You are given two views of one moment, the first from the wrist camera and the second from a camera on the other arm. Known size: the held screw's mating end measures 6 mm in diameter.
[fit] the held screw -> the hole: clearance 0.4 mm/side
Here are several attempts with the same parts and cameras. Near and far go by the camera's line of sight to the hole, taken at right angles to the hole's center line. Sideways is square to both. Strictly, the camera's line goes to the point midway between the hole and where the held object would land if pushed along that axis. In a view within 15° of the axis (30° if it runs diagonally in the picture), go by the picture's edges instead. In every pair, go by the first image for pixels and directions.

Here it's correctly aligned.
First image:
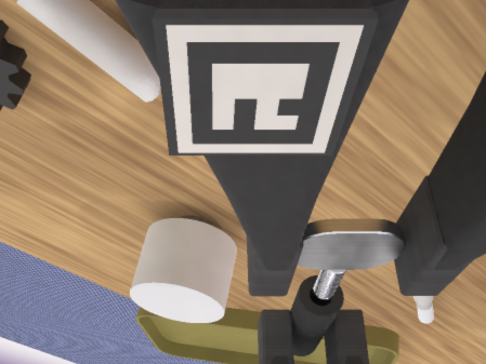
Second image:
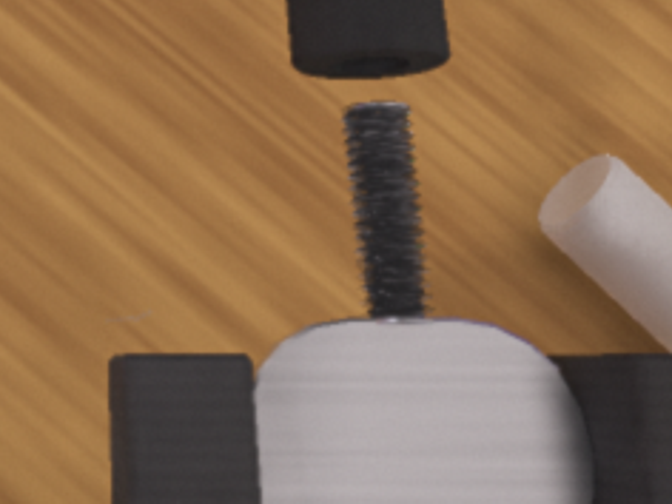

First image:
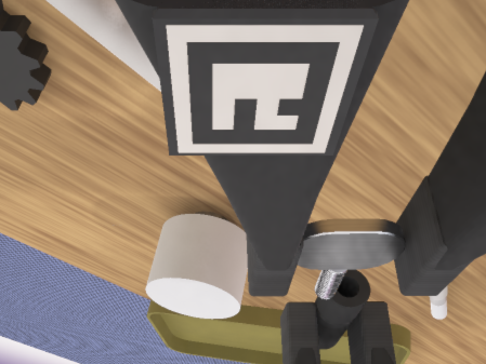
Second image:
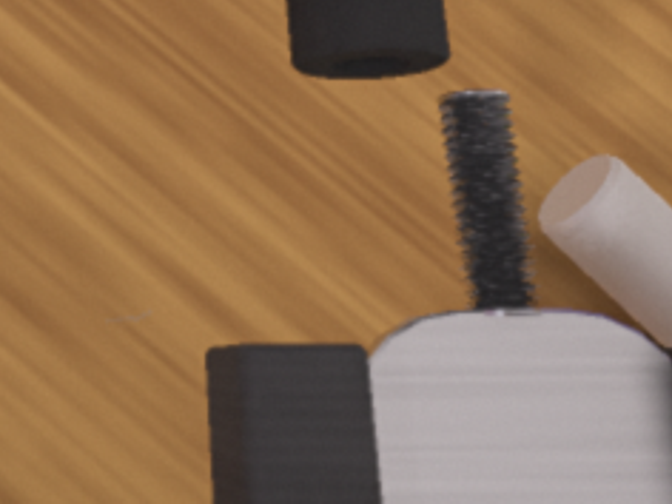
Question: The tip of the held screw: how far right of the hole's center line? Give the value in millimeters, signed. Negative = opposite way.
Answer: -5.2

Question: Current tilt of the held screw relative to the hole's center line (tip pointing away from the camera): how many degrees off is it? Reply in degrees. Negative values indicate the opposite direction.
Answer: 0

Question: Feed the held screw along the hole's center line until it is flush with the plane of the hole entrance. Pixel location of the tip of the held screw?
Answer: [322, 294]

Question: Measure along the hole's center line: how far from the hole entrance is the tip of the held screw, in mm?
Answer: 3.0 mm

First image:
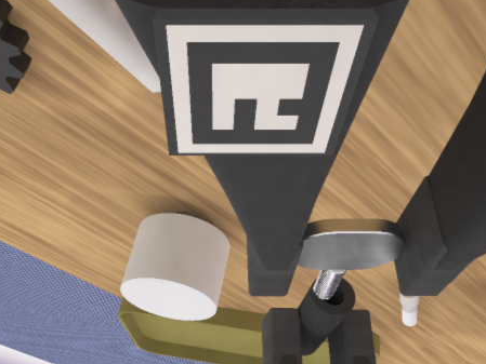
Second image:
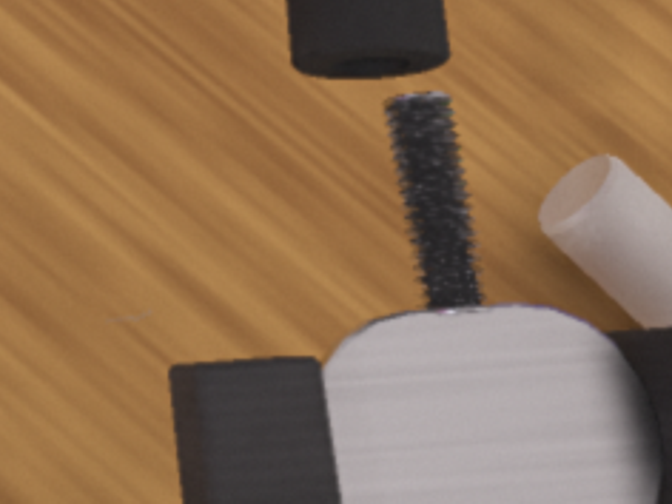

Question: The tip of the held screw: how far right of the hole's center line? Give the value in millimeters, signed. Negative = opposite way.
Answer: -3.5

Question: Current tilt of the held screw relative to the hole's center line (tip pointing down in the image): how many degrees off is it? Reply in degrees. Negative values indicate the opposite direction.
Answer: 0

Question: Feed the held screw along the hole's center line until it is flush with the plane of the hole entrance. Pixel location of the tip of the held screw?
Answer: [321, 294]

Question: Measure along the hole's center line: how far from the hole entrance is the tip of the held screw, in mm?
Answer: 2.8 mm
